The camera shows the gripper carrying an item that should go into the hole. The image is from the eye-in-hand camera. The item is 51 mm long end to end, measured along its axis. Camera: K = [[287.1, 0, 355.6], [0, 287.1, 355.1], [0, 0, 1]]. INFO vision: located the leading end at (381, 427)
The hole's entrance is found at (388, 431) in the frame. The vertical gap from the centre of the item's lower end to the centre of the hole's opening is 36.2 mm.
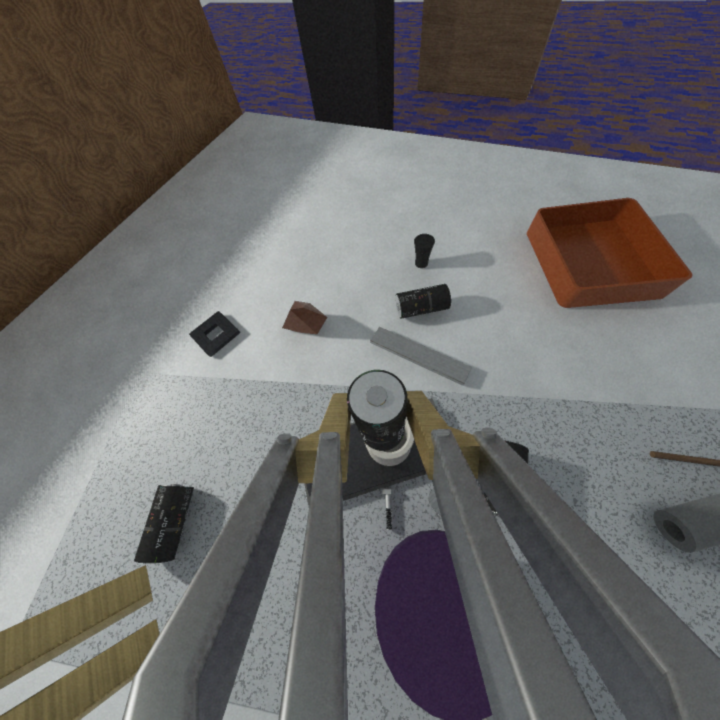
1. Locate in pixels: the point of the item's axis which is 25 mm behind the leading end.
(379, 414)
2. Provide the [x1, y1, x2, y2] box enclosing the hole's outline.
[369, 412, 408, 451]
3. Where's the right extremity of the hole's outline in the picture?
(408, 431)
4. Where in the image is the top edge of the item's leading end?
(381, 406)
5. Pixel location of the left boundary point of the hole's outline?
(368, 432)
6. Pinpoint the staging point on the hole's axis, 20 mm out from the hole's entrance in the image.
(388, 424)
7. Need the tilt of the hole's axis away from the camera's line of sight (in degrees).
12
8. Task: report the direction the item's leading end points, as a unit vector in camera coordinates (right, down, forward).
[0.12, 0.49, 0.87]
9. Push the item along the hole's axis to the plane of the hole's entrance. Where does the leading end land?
(383, 439)
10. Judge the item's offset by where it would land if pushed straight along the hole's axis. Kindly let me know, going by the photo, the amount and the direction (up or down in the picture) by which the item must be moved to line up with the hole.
Up, 5.4 mm
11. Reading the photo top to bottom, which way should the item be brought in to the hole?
Toward the top
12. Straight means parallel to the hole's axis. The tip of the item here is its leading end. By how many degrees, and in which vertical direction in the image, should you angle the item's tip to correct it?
2° up
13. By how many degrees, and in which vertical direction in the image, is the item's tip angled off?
2° down
